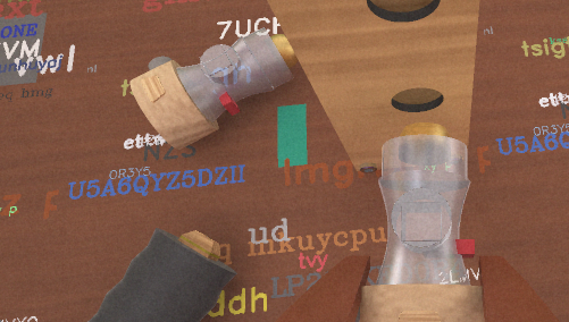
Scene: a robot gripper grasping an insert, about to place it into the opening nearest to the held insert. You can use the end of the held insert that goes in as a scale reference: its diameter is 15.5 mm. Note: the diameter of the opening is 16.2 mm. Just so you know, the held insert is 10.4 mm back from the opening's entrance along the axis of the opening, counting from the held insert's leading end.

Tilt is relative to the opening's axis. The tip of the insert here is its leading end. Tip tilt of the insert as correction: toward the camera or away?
As correction, the tip should be tilted 4° away from the camera.
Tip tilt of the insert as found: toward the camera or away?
As found, the tip is tilted 4° toward the camera.
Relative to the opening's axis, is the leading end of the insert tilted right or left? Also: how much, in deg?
Right, 6°
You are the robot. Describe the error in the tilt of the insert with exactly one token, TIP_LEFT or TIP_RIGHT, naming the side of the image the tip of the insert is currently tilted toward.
TIP_RIGHT
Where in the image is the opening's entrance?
[417, 100]
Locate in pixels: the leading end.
[425, 130]
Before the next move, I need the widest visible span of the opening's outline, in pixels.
53 px
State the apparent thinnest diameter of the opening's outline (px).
24 px
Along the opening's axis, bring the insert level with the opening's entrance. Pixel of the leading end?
[422, 98]
